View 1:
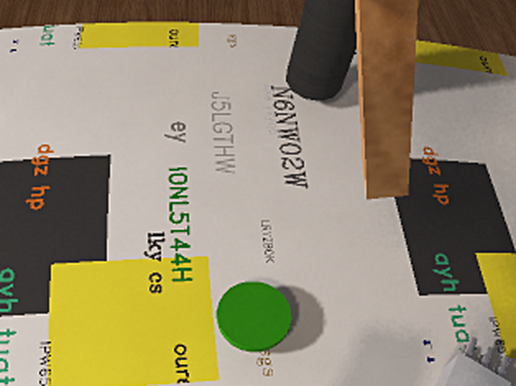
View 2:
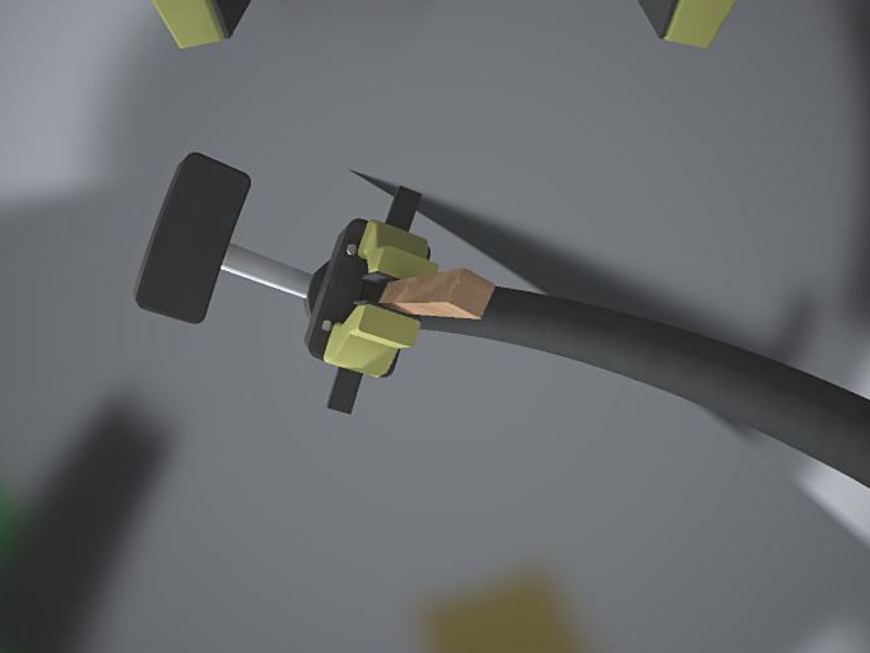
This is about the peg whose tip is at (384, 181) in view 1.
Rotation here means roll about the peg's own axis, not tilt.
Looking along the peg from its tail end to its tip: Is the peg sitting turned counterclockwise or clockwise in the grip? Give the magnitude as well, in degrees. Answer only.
7 deg counterclockwise
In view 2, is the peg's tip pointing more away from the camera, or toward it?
Toward
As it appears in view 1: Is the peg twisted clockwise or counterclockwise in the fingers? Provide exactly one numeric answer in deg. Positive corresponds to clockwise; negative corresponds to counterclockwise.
-7
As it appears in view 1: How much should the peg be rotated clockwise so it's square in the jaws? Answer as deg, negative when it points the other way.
7
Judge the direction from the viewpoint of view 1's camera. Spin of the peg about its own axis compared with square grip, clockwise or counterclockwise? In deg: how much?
7 deg counterclockwise
